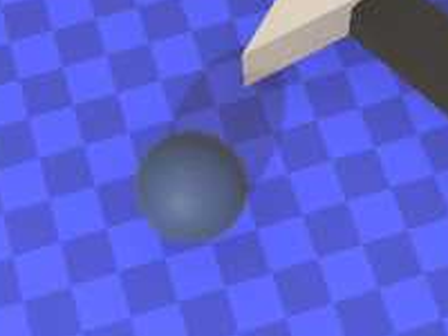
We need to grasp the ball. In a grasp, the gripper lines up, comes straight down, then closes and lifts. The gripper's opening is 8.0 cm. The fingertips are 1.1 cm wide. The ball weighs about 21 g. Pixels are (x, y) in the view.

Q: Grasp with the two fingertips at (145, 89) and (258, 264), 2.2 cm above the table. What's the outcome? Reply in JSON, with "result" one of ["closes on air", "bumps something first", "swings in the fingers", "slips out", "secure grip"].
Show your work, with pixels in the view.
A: Way in: clear.
The fingers overlap it by 1.9 cm from their tips.
Width at the pads: 3.9 cm
Once gripped, the pads press on it about 10° from head-on.
Weight: about 21 g
Center of mass: (191, 186), 0.5 cm horizontally from the middle of where it's gripped
The pads can hold that.
Answer: {"result": "secure grip"}
